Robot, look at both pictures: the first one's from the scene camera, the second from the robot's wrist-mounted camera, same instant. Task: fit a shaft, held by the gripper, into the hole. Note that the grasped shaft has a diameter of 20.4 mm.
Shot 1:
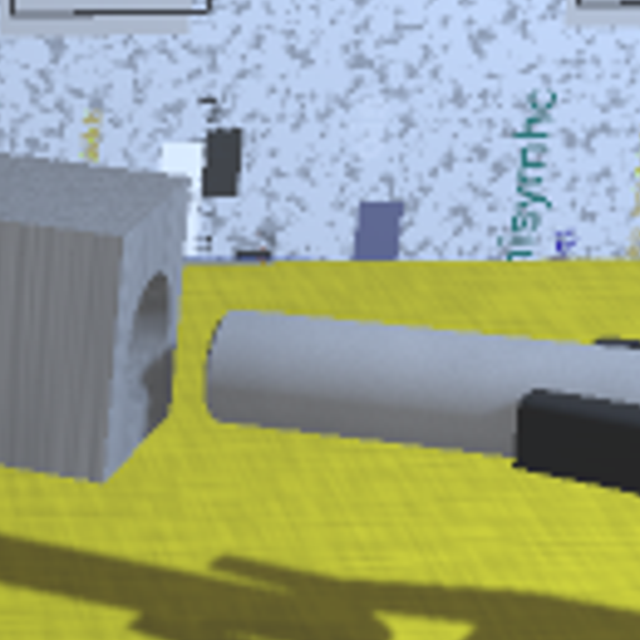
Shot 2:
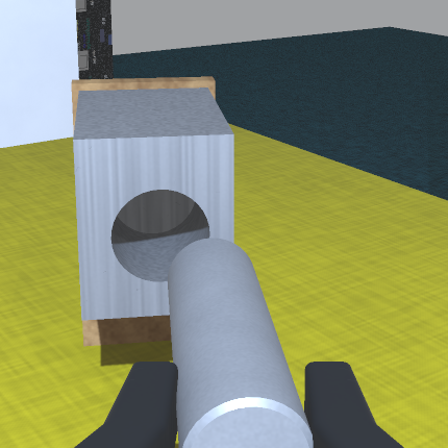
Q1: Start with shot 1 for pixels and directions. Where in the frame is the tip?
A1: (221, 365)

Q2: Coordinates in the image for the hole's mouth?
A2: (148, 338)

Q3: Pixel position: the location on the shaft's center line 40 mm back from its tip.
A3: (450, 390)

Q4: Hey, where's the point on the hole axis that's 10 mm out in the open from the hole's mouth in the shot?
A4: (204, 346)

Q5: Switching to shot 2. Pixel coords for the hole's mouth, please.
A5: (160, 236)

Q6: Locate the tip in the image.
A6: (211, 278)

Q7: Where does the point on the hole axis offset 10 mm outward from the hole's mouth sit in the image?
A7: (163, 251)

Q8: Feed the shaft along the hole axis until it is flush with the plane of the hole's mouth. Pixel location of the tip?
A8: (206, 261)

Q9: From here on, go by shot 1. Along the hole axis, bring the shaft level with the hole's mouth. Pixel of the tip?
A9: (164, 356)

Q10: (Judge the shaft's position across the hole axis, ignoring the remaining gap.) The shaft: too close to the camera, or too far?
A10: Too far

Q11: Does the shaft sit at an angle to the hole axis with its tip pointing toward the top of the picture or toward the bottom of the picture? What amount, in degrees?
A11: Down, 2°

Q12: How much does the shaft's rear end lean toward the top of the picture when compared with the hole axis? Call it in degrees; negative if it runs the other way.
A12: +2

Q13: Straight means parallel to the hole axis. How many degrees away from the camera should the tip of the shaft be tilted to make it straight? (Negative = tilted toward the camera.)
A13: -4°
